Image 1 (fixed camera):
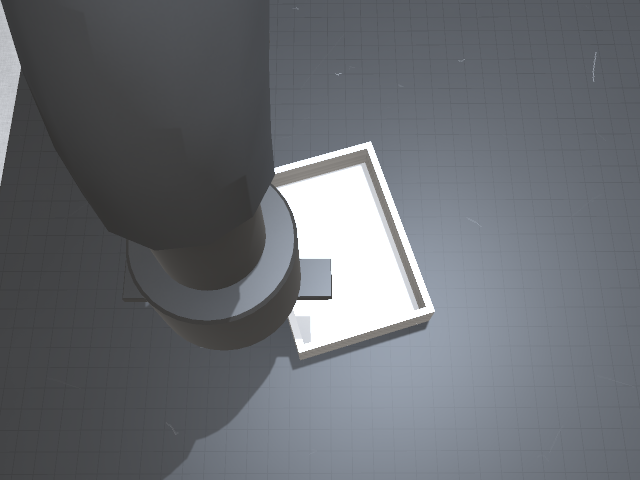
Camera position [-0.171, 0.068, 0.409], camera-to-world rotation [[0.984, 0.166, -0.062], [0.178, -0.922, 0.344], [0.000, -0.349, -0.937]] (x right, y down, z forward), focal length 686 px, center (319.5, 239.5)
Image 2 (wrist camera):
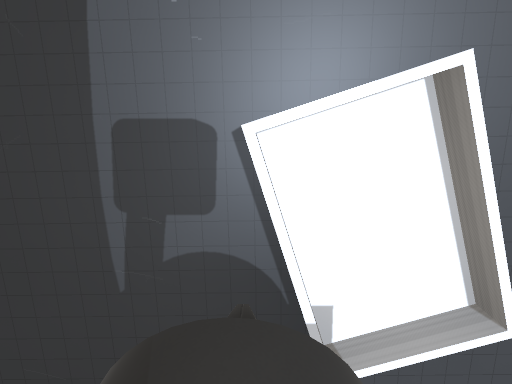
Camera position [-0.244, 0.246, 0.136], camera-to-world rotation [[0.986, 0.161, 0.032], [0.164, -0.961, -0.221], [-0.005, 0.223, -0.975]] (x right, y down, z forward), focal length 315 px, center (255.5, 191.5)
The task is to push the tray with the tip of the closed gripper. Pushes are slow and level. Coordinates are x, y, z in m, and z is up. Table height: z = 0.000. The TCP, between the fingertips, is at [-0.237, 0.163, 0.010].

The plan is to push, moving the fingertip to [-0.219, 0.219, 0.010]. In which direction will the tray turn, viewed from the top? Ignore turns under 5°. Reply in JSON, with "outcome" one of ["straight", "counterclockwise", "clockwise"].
{"outcome": "clockwise"}

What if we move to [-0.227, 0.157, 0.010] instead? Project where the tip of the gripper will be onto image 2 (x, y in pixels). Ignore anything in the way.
[263, 323]

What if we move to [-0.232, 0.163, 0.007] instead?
[254, 307]
